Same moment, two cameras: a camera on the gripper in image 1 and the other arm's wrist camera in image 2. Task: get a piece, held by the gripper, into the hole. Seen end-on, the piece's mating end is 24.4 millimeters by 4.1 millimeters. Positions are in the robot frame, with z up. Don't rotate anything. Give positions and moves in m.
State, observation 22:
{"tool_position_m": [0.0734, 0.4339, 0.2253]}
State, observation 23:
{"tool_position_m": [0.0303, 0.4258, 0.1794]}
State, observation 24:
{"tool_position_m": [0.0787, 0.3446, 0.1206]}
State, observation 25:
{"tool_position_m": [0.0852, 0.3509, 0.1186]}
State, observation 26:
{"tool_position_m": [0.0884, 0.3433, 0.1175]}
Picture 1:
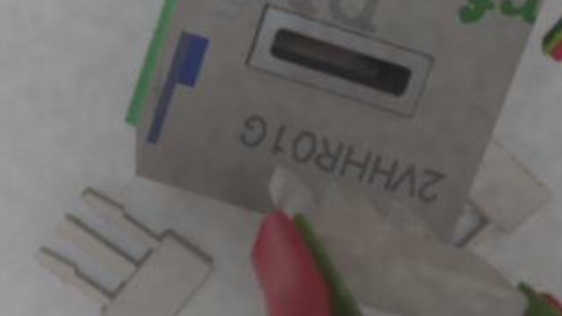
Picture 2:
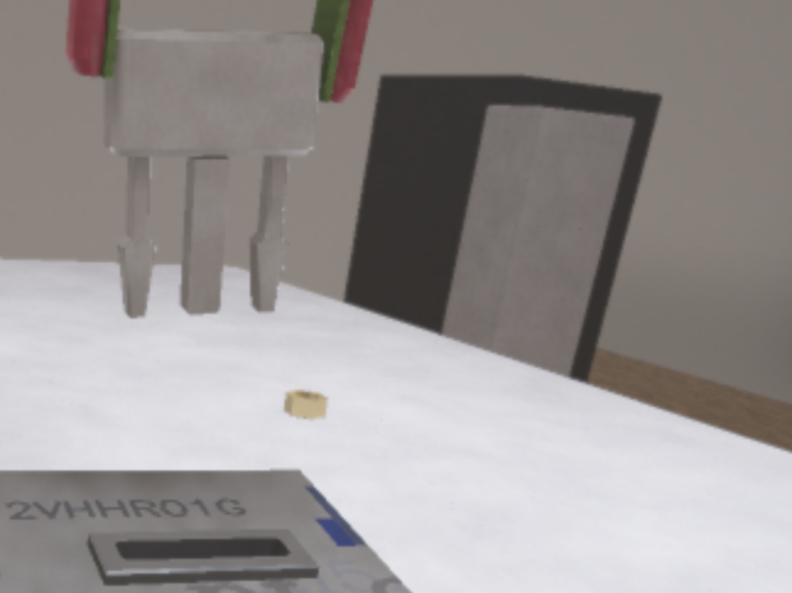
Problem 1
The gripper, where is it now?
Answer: [0.0884, 0.3433, 0.1175]

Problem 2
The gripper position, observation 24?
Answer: [0.0787, 0.3446, 0.1206]

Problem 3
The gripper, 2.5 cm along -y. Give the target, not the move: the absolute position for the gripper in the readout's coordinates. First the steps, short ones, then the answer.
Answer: Now at [0.0884, 0.3433, 0.1175]
Move by [0.0000, -0.0250, 0.0000]
x: 0.0884 + 0.0000 = 0.0884
y: 0.3433 - 0.0250 = 0.3183
z: 0.1175 + 0.0000 = 0.1175
Answer: [0.0884, 0.3183, 0.1175]
